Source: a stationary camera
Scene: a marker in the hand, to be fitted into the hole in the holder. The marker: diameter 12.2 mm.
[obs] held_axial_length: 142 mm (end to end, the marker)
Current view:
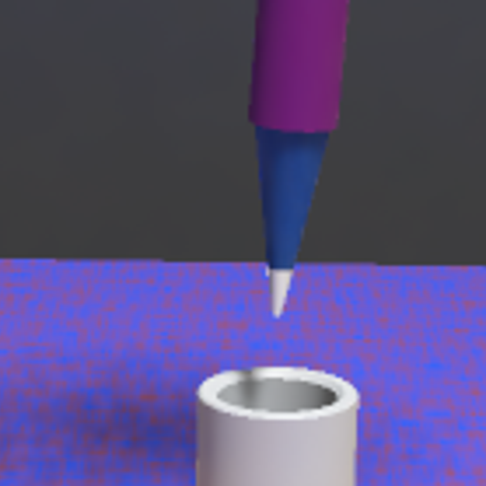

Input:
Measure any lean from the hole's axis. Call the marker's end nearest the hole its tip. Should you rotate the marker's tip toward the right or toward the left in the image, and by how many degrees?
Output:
Toward the right, 3.1°
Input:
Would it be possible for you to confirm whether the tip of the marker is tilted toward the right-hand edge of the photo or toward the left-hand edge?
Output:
It is tilted toward the left-hand edge.
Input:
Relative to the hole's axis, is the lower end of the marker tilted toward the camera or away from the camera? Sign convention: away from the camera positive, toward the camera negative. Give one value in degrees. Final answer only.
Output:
-2.5
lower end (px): (276, 314)
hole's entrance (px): (277, 390)
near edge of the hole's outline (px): (277, 410)
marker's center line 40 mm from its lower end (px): (301, 21)
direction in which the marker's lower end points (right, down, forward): [-0.07, 0.92, 0.39]
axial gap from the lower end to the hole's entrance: 11 mm
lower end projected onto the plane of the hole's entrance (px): (274, 388)
